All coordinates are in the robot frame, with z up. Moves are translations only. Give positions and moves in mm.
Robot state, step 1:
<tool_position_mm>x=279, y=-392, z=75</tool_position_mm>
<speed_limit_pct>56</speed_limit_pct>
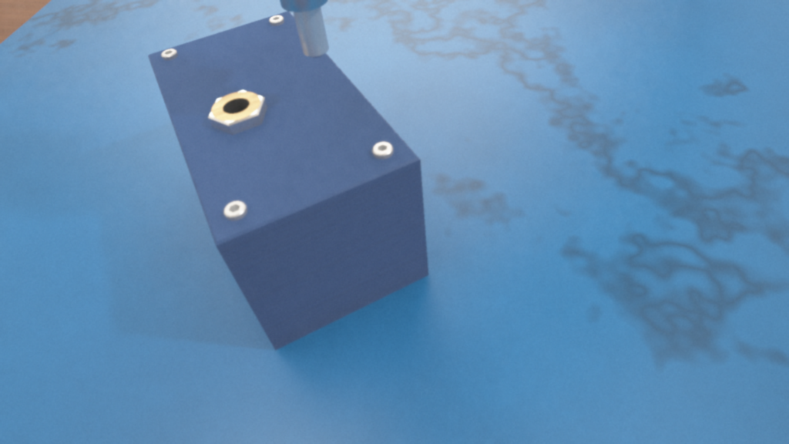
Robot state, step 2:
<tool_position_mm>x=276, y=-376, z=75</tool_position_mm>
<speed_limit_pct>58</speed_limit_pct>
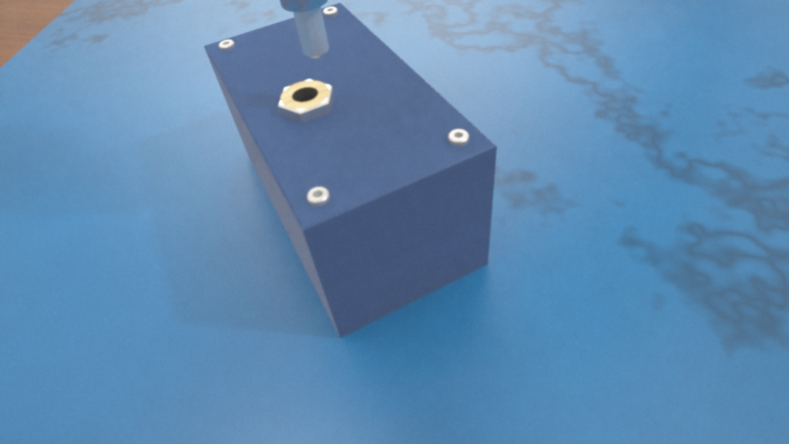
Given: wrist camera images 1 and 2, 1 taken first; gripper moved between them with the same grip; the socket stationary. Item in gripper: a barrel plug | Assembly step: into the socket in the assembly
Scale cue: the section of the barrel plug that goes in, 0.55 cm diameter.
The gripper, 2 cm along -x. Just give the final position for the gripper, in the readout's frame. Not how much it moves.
x=256, y=-376, z=75
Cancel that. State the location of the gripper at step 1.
x=279, y=-392, z=75
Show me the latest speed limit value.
58%
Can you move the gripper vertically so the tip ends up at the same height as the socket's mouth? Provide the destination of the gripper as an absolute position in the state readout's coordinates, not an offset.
x=276, y=-376, z=65
